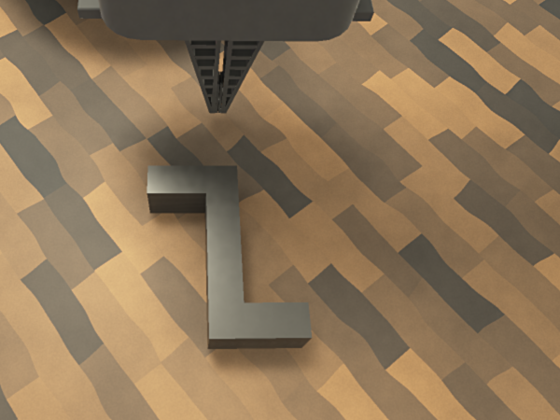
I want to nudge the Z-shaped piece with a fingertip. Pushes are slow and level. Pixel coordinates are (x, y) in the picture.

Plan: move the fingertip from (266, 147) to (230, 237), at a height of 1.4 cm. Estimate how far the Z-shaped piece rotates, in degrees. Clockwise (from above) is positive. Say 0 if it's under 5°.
-13
